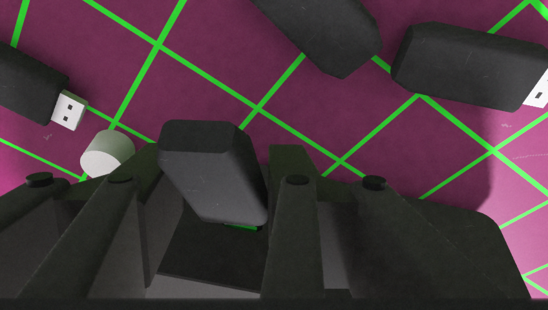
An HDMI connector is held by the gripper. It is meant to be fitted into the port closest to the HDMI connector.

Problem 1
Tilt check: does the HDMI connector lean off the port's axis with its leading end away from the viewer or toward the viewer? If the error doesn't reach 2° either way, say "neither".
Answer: away

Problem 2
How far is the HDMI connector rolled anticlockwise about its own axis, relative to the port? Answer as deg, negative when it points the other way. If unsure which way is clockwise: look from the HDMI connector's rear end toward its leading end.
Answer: -1

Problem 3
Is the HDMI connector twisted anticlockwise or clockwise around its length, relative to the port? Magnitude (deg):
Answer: 1° clockwise

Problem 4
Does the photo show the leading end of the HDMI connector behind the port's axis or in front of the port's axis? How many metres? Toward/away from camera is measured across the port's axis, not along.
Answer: 0.004 m in front

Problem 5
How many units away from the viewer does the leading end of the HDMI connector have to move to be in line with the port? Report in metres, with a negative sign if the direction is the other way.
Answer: 0.004

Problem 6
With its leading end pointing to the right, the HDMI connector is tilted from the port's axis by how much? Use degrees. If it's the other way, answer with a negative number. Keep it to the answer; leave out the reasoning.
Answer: 16
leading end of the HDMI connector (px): [240, 218]
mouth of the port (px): [241, 223]
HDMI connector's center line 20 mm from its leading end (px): [226, 193]
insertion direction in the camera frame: [-0.22, 0.73, 0.65]
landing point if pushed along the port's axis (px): [237, 231]
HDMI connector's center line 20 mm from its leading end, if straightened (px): [252, 174]
